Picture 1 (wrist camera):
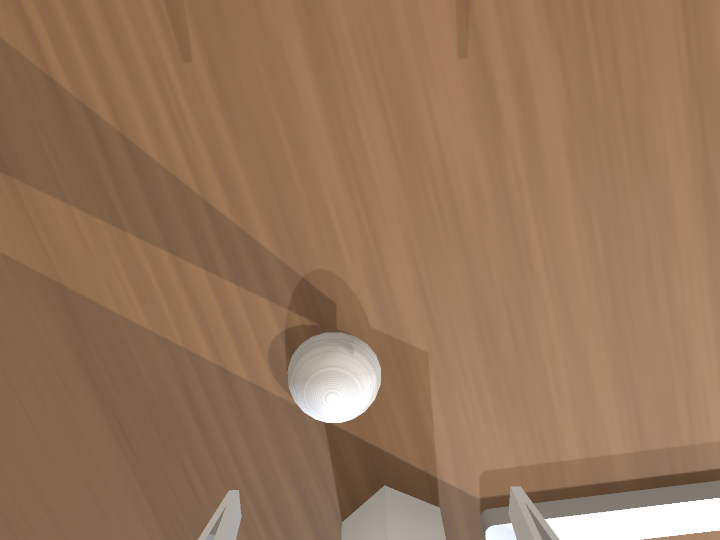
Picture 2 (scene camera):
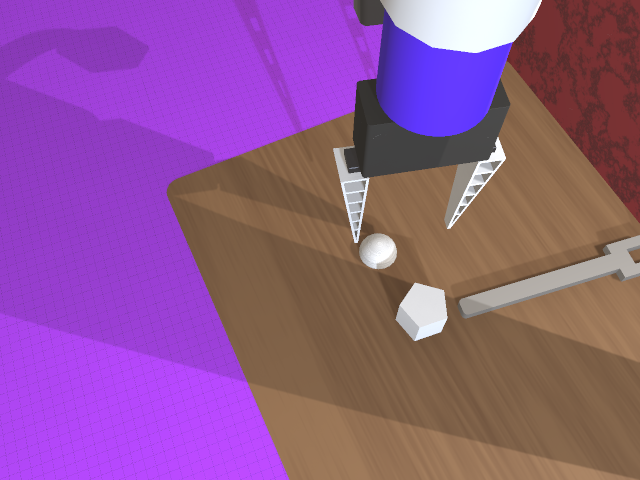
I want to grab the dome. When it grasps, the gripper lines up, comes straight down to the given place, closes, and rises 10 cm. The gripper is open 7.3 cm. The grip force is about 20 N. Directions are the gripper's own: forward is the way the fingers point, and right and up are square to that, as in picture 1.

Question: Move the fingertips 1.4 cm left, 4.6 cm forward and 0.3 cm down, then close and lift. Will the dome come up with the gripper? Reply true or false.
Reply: false

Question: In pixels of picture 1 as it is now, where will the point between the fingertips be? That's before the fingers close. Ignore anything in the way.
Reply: (330, 418)
